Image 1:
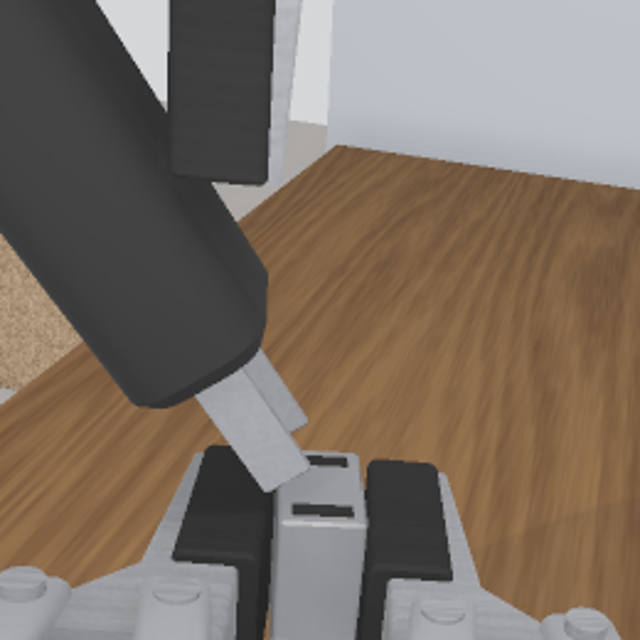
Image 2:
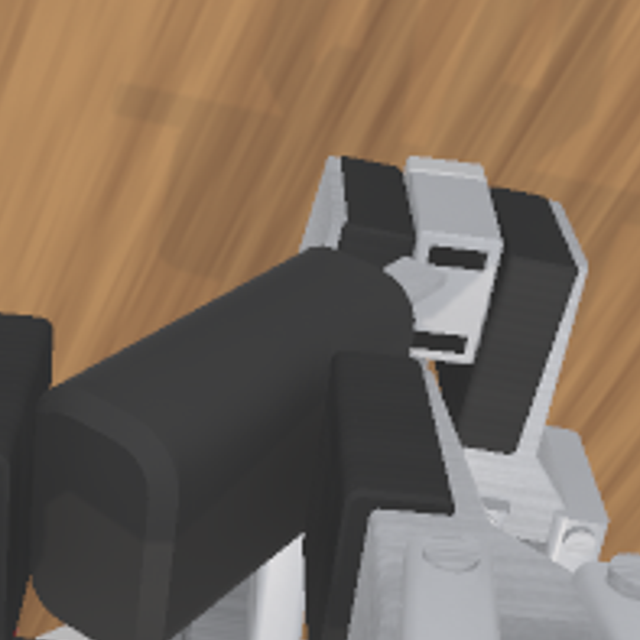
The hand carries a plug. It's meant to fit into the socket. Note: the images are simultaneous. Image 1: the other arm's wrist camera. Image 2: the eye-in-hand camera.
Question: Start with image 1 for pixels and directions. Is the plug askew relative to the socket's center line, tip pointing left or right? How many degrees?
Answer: 35 degrees right
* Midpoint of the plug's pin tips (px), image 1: [288, 455]
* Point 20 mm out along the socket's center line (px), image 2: [463, 385]
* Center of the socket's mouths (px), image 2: [447, 301]
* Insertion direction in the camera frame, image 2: [-0.02, -0.60, 0.80]
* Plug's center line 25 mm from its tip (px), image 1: [171, 287]
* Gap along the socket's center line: 4.0 mm
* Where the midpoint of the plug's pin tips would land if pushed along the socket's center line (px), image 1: [286, 483]
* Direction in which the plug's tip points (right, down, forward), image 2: [0.55, -0.41, 0.73]
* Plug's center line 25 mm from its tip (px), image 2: [309, 386]
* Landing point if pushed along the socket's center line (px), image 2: [414, 297]
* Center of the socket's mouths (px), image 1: [321, 484]
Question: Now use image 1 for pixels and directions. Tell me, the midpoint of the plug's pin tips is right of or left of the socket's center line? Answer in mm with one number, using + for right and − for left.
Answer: -4.3
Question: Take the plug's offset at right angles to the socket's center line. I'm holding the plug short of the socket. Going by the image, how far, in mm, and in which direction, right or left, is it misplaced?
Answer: 4.3 mm, left
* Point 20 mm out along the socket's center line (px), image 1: [333, 337]
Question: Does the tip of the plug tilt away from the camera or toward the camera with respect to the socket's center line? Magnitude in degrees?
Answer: 1 degree away
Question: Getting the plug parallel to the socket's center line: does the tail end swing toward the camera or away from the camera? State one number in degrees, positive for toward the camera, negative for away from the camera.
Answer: -1
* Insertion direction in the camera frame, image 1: [-0.12, 0.83, 0.54]
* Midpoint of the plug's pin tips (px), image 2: [417, 313]
